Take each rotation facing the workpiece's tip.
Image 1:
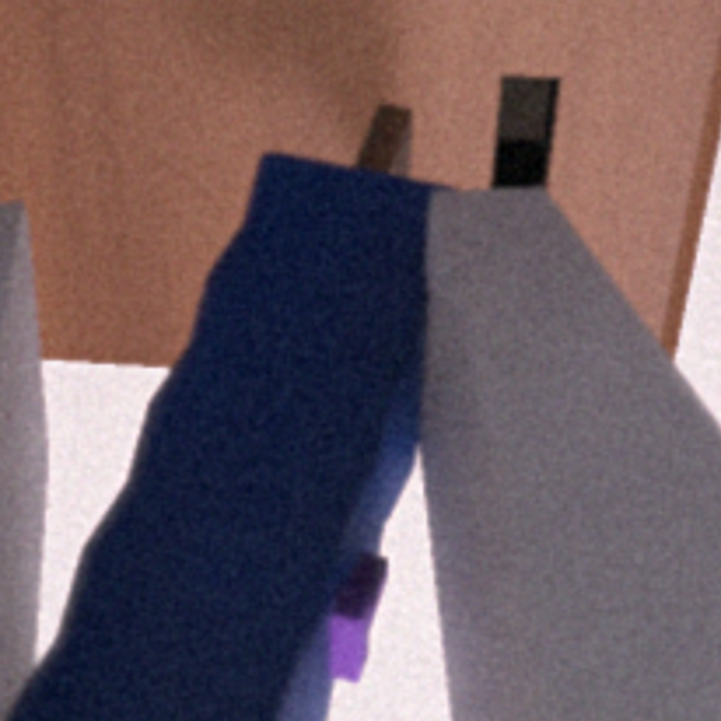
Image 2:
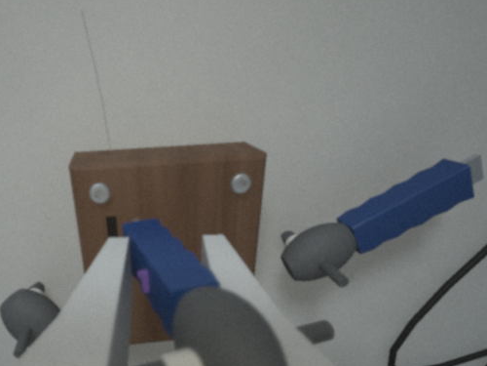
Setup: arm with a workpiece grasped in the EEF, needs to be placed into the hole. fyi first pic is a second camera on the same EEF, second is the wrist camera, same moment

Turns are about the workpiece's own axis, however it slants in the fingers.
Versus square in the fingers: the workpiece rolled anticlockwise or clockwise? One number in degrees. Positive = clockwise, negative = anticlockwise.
0.5
